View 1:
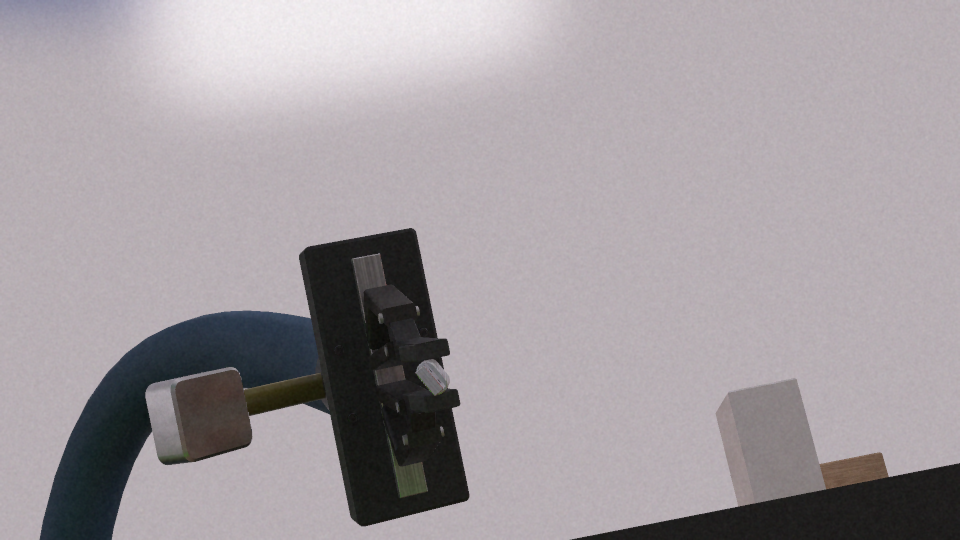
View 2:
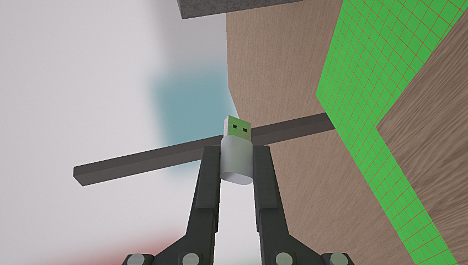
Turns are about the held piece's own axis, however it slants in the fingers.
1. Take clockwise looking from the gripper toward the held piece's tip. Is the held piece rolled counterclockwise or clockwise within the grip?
clockwise

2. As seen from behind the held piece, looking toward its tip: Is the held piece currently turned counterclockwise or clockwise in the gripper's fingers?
clockwise

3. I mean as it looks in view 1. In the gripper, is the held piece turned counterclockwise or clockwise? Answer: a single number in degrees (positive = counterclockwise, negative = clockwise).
29

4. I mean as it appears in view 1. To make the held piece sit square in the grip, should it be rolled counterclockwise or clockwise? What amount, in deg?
clockwise, 29 degrees
